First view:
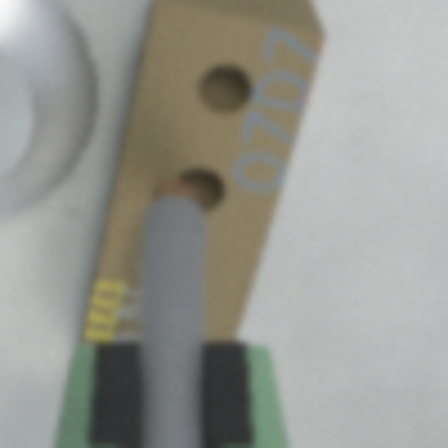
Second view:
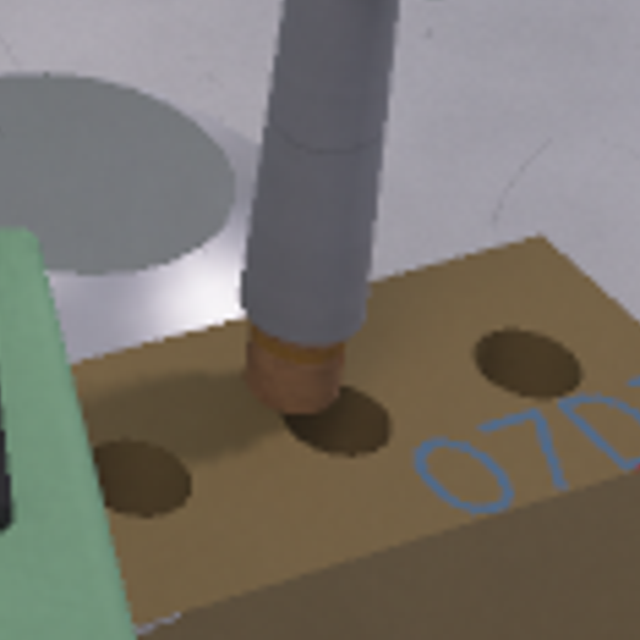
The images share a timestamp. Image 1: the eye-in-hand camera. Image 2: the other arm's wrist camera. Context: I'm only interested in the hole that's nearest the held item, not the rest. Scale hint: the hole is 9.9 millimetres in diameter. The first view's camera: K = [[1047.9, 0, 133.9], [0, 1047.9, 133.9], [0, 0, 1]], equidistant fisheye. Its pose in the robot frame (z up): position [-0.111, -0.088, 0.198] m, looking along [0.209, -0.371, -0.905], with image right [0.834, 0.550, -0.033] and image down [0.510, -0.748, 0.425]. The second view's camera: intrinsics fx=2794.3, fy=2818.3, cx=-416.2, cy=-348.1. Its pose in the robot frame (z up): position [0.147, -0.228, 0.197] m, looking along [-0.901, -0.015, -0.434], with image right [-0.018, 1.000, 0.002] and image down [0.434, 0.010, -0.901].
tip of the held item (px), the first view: (174, 198)
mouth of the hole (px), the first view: (199, 190)
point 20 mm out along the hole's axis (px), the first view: (202, 245)
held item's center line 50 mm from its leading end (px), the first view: (171, 361)
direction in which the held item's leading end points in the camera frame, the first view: [0.04, -0.43, 0.90]
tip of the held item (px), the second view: (291, 384)
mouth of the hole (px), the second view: (336, 419)
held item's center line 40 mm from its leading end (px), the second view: (339, 15)
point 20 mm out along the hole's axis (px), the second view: (363, 240)
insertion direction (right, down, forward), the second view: [0.00, 0.90, 0.43]
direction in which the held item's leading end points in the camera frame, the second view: [0.00, 0.90, 0.43]
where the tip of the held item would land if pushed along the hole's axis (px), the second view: (289, 394)
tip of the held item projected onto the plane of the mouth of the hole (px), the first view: (174, 195)
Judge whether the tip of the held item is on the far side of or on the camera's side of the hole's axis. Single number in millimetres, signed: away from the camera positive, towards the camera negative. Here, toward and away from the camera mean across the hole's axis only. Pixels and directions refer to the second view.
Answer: 2
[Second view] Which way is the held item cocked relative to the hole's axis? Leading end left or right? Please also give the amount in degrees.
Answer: 0 degrees
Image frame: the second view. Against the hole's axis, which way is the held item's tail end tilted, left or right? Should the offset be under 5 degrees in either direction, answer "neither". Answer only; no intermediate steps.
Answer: neither
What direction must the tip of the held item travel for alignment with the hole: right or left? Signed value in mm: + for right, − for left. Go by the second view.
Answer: 4
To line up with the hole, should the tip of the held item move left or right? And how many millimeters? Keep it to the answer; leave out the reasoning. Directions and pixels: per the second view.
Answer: right, 4 mm
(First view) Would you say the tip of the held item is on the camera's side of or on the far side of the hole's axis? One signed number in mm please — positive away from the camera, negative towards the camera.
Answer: 1
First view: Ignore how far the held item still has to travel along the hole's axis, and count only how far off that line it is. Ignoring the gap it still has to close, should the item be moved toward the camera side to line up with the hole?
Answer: Yes
